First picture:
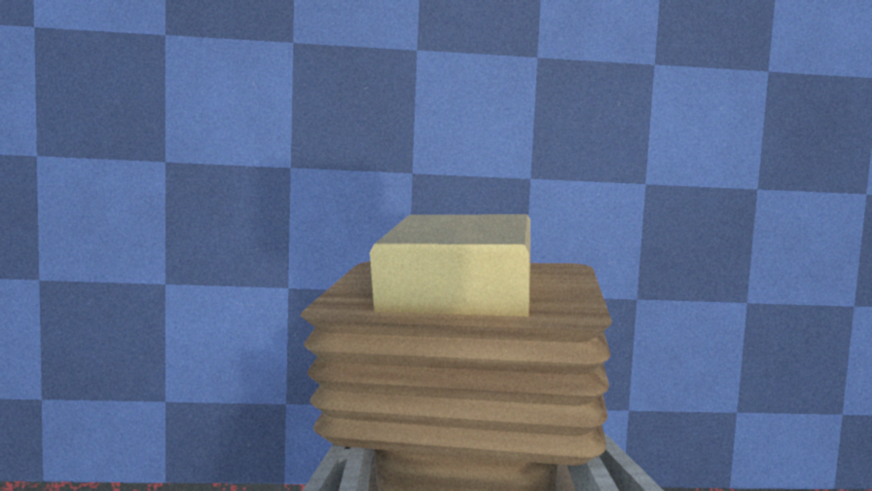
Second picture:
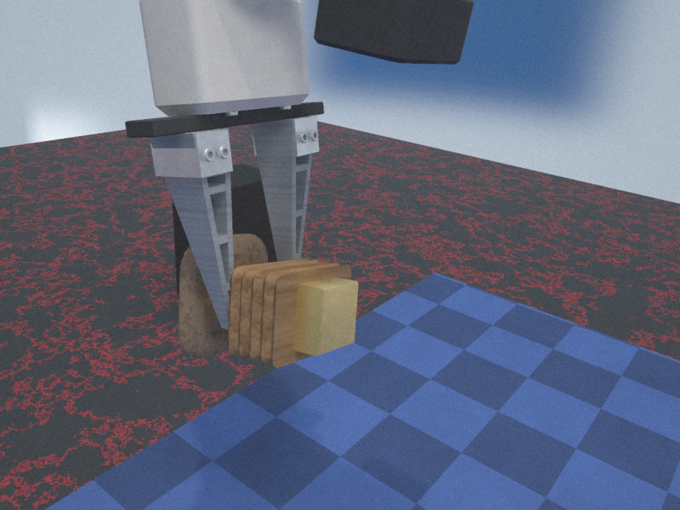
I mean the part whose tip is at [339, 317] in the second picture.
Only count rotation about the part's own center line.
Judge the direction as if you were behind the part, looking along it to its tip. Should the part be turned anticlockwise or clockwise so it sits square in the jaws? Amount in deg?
Clockwise, 12 deg

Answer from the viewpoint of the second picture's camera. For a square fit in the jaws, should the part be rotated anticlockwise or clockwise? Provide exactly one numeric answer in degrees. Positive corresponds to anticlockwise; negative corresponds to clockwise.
12
